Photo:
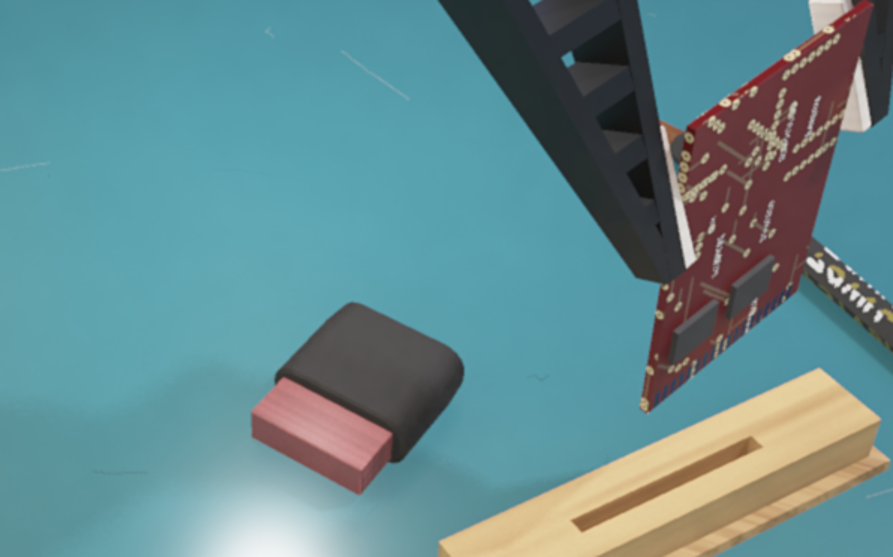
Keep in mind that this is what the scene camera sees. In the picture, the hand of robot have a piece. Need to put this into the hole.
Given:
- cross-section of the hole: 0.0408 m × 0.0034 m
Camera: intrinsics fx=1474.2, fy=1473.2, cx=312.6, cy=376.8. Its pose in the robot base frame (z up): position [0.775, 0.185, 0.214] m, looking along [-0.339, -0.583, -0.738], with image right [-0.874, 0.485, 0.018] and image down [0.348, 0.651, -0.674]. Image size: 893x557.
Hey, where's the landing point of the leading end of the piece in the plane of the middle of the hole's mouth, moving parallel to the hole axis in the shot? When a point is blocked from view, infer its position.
[693, 471]
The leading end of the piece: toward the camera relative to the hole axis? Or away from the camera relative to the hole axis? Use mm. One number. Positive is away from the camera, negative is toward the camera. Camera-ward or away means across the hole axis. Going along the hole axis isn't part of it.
4.0
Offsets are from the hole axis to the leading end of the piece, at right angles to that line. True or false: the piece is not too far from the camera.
False
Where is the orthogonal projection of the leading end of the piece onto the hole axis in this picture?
[694, 360]
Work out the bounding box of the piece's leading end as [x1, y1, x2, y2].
[639, 287, 796, 414]
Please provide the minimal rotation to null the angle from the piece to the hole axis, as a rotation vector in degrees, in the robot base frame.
[4, -4, 0]
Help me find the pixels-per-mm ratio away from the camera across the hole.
4.0
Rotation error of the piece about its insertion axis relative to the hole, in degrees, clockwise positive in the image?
-12
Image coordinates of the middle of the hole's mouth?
[669, 482]
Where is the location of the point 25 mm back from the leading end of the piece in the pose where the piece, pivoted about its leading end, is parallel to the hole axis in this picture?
[747, 228]
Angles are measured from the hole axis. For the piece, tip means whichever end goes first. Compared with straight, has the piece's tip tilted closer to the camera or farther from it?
Farther from the camera.
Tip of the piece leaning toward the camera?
No
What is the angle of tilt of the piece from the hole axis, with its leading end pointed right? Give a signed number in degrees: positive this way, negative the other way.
0
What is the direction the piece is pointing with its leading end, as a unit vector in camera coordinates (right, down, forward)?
[0.06, 0.66, 0.75]
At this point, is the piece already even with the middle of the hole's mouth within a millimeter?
no
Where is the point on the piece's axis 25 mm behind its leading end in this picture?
[744, 239]
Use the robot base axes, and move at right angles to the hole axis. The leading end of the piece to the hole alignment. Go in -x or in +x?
+x
